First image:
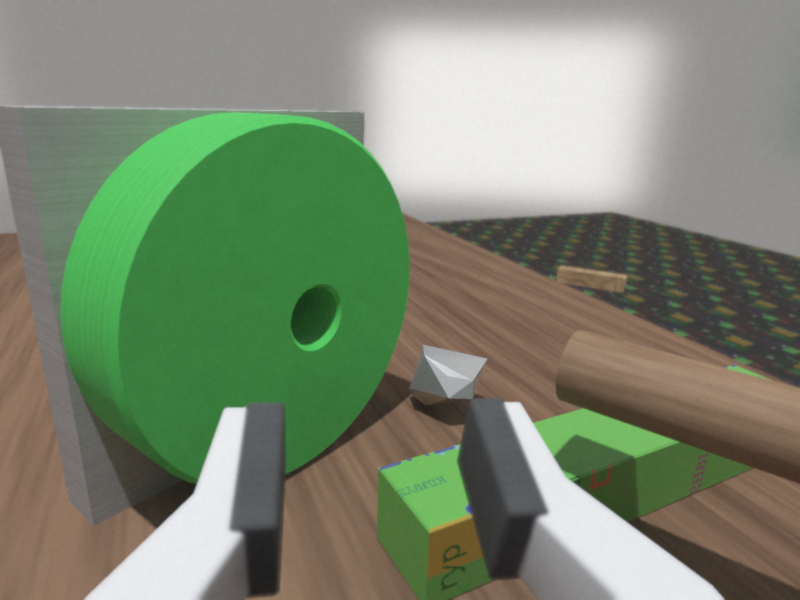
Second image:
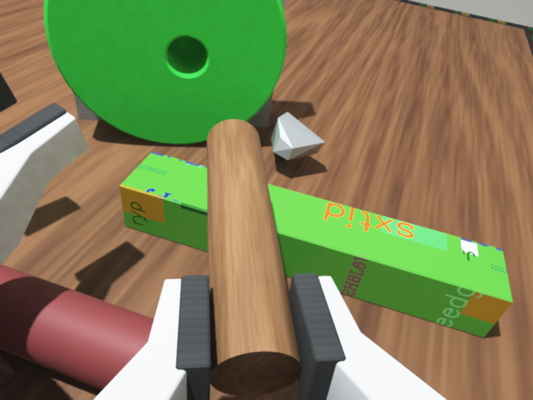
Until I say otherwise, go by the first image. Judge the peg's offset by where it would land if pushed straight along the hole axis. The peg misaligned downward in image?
No

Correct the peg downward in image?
Yes

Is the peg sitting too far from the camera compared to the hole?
Yes

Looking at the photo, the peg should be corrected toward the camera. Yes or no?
Yes

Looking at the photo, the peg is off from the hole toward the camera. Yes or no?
No
